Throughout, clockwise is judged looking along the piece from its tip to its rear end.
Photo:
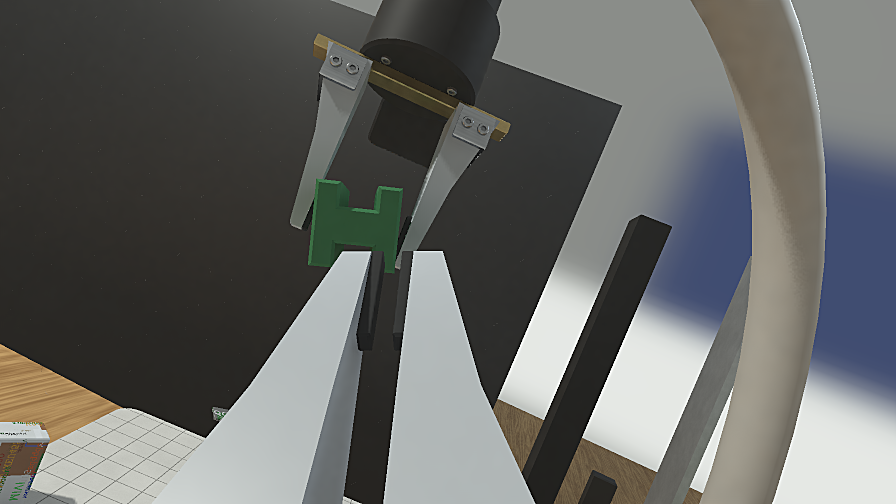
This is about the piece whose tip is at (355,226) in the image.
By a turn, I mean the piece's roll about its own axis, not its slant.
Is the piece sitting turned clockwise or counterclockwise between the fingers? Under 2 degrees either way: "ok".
Counterclockwise

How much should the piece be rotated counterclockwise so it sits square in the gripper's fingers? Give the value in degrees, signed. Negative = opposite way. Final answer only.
-17

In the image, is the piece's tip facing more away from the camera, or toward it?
Toward
